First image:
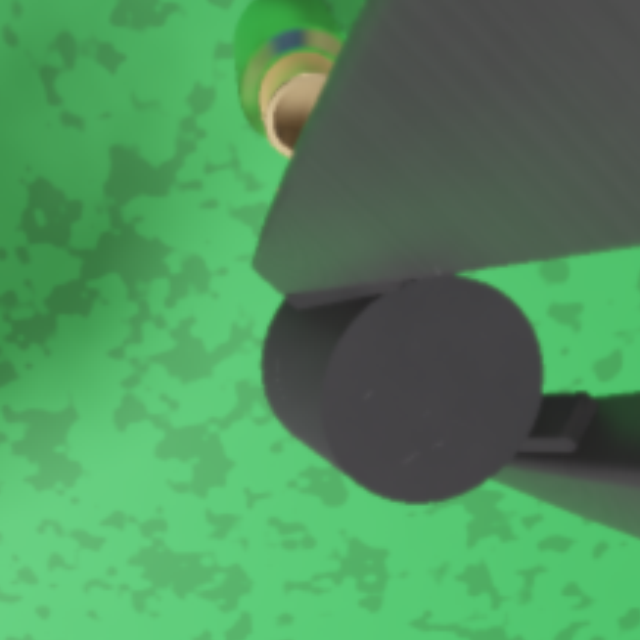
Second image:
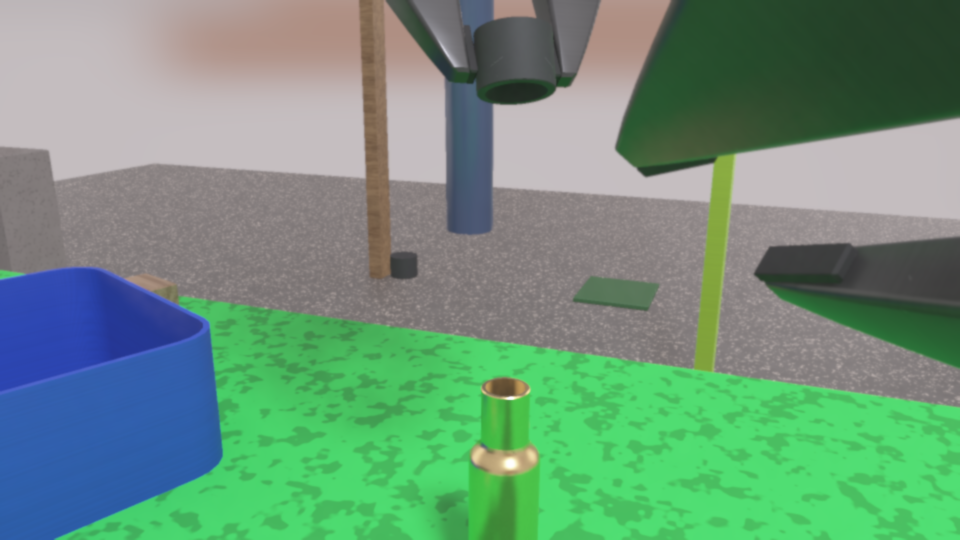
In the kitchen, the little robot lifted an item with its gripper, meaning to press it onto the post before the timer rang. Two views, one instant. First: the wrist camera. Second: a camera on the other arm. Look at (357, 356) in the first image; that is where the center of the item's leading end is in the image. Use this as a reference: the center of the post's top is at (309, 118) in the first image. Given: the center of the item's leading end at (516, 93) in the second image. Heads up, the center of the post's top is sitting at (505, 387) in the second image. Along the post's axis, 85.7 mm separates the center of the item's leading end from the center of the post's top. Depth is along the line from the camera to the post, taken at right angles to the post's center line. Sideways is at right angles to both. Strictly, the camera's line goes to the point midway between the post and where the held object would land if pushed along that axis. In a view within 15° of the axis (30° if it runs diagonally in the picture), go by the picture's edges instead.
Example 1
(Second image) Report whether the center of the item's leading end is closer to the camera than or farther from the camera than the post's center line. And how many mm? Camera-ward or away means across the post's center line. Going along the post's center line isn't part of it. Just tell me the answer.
closer, 3 mm
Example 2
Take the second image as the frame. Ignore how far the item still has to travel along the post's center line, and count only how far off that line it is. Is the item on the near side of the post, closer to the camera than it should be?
Yes
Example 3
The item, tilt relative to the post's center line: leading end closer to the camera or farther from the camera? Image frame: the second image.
closer
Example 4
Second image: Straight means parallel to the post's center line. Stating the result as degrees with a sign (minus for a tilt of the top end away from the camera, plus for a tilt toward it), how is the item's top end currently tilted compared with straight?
-21°
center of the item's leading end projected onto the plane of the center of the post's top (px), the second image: (510, 391)
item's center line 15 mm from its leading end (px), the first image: (427, 390)
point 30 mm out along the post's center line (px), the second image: (507, 291)
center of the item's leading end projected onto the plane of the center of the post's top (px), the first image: (296, 134)
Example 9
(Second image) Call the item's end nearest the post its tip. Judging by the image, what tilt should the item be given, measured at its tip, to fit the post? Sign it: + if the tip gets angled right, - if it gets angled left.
-4°
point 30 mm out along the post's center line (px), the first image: (326, 171)
